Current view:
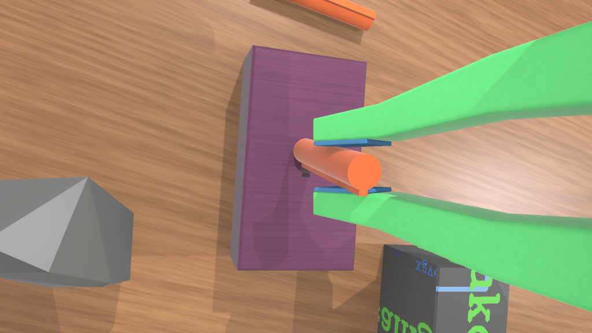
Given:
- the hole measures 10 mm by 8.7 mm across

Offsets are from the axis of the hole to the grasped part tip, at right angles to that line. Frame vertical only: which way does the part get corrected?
Toward the bottom
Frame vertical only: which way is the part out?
Toward the top
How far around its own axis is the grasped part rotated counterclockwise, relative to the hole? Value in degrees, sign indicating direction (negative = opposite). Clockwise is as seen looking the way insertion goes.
4
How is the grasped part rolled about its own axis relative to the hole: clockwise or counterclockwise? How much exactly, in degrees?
counterclockwise, 4 deg
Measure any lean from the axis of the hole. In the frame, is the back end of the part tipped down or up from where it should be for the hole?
down
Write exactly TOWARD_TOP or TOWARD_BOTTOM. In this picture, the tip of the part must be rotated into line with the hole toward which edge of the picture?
TOWARD_BOTTOM
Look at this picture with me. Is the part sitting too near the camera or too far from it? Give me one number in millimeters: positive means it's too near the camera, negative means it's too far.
+1 mm
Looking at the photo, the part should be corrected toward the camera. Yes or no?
No
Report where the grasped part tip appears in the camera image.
[305, 150]
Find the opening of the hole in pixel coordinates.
[306, 160]
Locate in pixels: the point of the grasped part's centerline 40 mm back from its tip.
[353, 168]
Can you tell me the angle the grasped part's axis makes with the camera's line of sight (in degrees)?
17 deg
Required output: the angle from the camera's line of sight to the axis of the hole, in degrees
17 deg
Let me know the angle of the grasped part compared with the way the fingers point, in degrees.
37 deg
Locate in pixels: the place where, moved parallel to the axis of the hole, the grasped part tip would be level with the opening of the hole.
[303, 150]
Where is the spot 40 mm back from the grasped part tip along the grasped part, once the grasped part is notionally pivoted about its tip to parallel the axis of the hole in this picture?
[355, 144]
